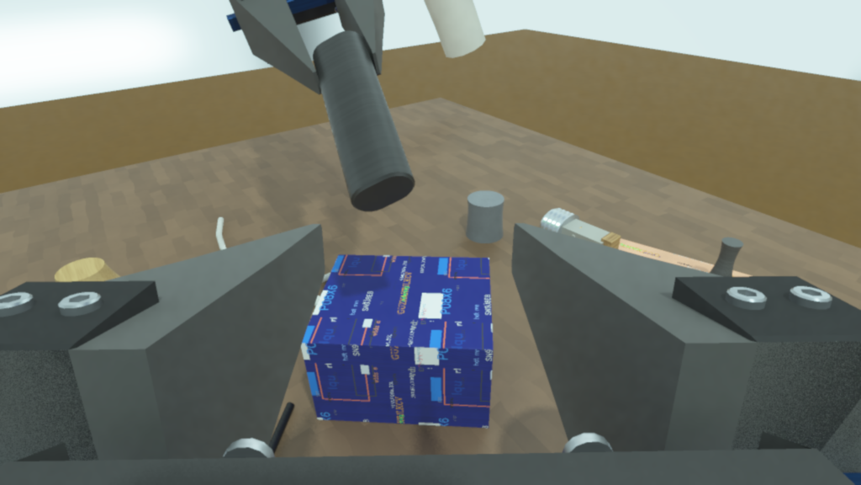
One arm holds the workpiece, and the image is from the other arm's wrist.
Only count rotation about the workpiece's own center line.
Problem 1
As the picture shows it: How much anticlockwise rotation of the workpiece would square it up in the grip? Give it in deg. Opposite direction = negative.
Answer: -18
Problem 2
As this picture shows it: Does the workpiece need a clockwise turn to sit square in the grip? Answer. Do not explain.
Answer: Yes
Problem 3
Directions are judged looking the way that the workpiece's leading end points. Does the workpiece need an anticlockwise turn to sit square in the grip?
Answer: Yes
